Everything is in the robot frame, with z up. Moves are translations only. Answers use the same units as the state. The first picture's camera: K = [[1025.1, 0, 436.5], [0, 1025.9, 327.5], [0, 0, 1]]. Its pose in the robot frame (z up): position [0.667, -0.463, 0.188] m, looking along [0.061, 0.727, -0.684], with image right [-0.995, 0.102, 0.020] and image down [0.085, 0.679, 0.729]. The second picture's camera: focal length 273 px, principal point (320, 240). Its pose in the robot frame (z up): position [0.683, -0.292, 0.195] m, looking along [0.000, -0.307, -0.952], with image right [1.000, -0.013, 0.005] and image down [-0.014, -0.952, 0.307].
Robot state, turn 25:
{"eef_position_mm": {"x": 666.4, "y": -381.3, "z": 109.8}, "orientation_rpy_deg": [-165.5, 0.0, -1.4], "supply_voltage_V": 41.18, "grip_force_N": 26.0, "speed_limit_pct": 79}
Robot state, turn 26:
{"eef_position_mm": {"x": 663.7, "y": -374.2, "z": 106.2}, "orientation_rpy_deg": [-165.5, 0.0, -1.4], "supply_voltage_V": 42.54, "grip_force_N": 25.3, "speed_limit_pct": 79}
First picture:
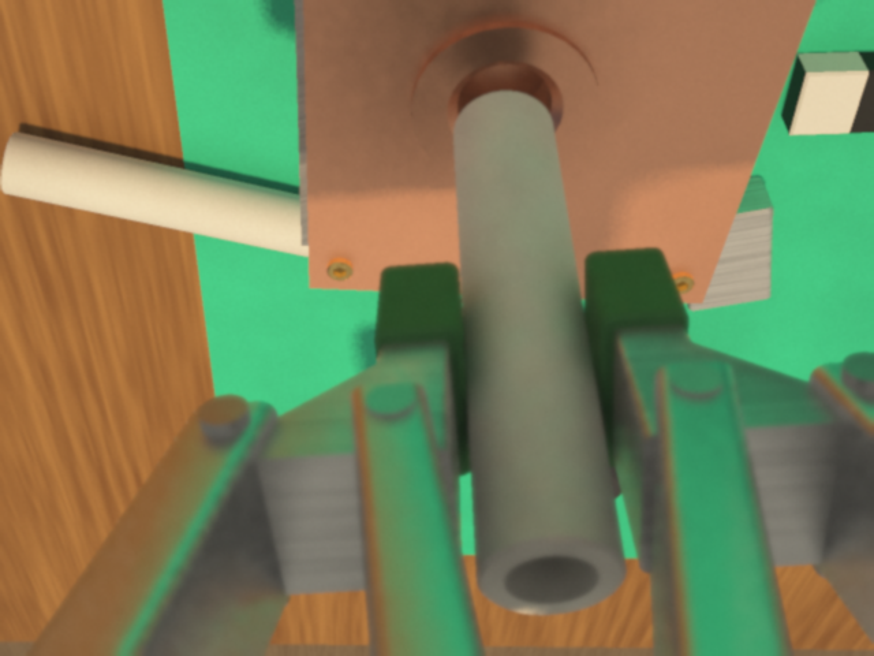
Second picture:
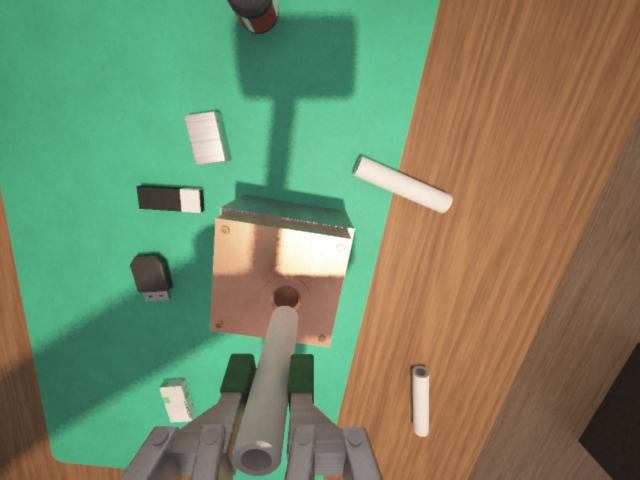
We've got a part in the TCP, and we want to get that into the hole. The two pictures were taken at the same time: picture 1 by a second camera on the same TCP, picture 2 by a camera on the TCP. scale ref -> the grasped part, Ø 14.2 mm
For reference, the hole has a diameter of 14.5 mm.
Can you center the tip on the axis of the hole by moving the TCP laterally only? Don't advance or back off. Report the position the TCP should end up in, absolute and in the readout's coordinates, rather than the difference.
{"x": 662.9, "y": -370.1, "z": 106.2}
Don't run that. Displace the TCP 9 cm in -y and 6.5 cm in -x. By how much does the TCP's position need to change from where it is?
{"x": -65.0, "y": -90.0, "z": 0.0}
